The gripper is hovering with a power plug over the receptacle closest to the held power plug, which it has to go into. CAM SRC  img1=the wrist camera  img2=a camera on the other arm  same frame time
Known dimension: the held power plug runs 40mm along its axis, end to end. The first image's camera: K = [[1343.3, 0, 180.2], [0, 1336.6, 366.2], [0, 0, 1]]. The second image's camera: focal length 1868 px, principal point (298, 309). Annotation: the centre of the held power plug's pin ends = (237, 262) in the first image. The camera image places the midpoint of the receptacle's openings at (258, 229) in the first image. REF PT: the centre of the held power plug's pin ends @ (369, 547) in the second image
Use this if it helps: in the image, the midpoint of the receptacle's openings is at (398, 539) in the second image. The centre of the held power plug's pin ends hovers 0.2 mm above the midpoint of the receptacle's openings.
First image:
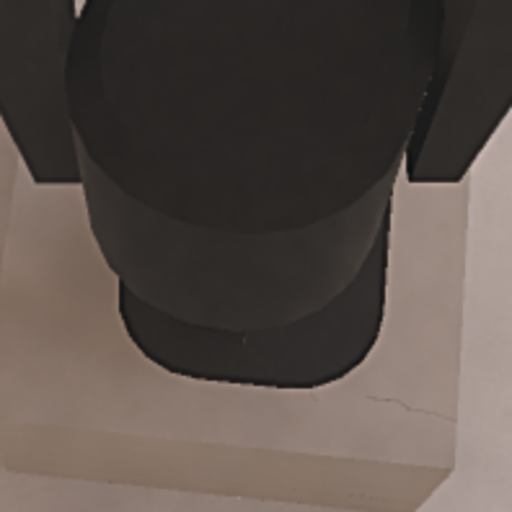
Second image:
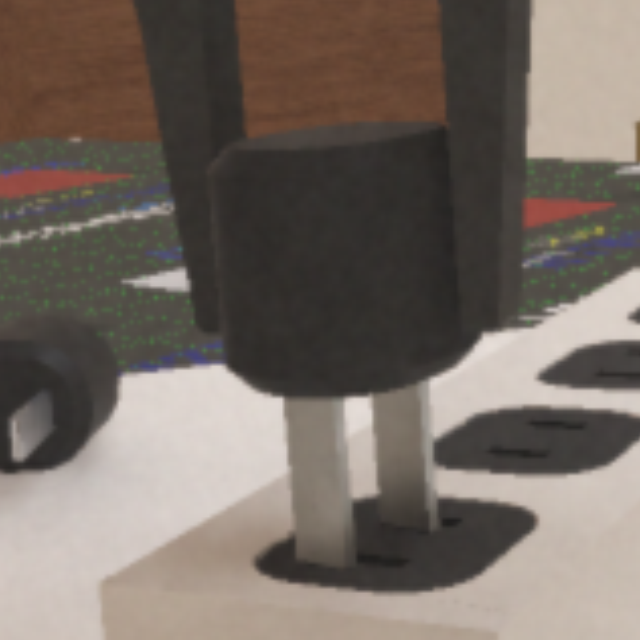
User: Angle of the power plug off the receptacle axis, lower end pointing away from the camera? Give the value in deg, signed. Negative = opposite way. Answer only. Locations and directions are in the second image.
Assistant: 0

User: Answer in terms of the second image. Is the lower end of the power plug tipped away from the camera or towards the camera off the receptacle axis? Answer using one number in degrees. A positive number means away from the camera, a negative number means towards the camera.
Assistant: 0

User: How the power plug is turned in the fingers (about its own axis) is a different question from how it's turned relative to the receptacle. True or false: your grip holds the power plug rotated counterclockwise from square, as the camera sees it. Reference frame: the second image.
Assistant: False

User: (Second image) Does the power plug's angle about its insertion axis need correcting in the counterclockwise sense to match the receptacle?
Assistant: Yes.

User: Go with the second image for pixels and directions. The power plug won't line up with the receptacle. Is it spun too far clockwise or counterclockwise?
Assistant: It's spun 14° too far clockwise.

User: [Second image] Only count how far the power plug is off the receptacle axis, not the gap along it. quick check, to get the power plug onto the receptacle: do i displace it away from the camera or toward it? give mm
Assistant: away from the camera, 2.5 mm

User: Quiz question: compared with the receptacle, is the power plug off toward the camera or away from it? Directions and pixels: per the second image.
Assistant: Toward it
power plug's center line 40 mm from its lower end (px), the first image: (257, 22)
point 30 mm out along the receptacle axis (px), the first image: (285, 57)
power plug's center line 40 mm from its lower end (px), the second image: (337, 138)
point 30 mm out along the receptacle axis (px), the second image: (381, 239)
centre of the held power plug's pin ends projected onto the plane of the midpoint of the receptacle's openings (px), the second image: (369, 549)
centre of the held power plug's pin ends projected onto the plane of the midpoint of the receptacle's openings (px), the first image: (237, 263)

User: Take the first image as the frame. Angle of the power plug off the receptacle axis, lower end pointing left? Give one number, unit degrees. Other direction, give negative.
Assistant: -1
